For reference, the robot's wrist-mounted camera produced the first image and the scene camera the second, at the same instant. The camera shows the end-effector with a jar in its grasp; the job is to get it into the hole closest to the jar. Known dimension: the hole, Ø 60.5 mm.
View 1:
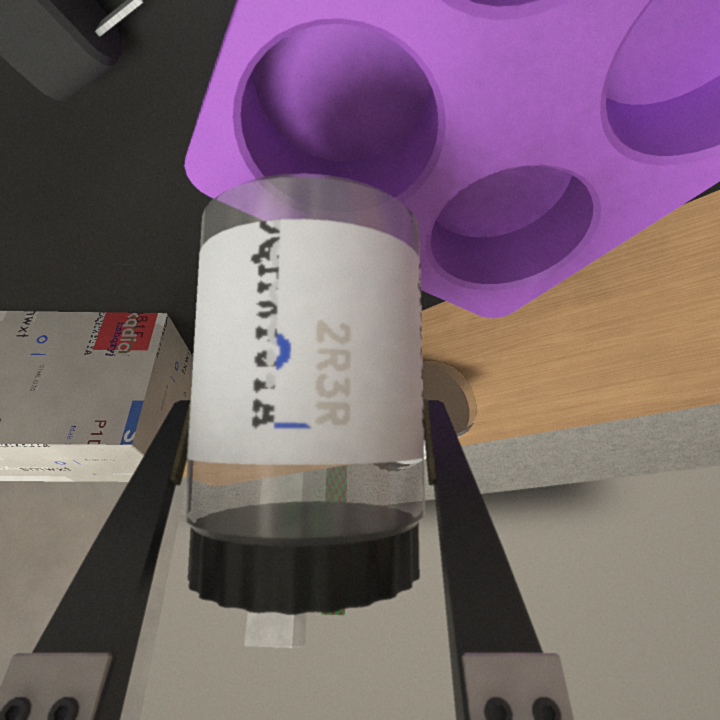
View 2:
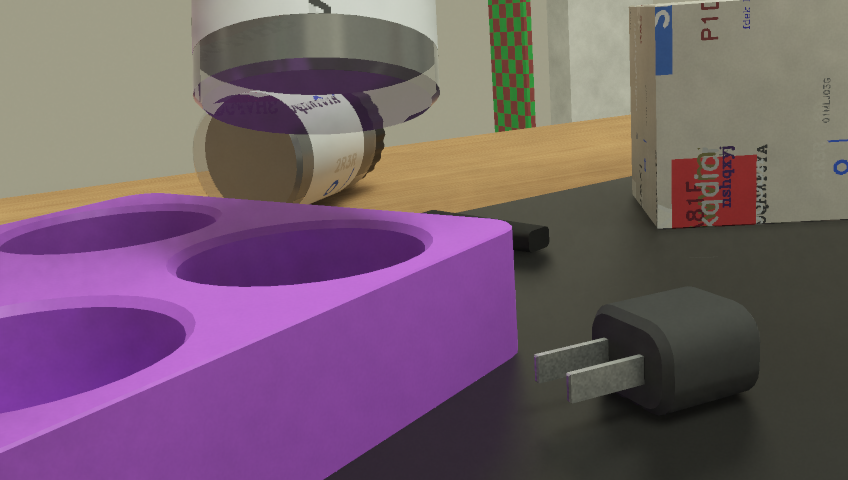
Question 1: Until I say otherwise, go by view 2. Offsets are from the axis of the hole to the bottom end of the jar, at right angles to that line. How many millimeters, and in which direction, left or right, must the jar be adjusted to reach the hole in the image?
8 mm, left
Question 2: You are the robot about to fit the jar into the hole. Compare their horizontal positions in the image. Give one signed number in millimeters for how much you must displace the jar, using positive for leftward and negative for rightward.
+8 mm
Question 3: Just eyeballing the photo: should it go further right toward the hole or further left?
It should go further left.
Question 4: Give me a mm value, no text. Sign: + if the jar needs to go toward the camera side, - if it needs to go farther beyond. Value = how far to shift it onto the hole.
3
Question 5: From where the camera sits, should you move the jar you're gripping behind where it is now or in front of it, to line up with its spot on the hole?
In front
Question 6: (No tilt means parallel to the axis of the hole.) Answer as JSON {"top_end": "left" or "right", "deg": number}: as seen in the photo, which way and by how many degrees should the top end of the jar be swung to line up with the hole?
{"top_end": "left", "deg": 4}
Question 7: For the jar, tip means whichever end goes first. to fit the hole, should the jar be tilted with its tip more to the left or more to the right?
right
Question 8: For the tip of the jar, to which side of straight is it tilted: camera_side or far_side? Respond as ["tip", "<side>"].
["tip", "camera_side"]
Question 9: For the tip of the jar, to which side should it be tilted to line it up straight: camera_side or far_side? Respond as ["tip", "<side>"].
["tip", "far_side"]
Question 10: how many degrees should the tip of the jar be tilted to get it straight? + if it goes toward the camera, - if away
-21°
